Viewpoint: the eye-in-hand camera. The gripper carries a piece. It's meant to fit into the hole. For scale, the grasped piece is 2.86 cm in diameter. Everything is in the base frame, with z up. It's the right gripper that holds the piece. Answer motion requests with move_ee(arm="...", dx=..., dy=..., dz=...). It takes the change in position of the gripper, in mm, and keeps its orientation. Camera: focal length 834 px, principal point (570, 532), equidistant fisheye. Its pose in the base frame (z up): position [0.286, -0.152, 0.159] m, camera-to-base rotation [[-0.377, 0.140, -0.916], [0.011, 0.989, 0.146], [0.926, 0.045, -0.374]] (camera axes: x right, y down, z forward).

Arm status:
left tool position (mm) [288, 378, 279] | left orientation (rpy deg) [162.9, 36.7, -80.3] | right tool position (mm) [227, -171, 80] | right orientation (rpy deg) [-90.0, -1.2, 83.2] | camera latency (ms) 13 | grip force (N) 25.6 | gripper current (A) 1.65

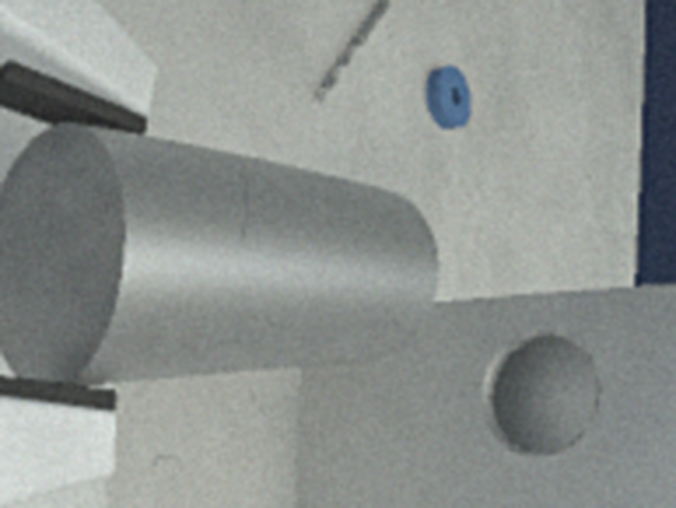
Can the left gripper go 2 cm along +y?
move_ee(arm="left", dx=0, dy=20, dz=0)
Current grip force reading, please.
25.6 N
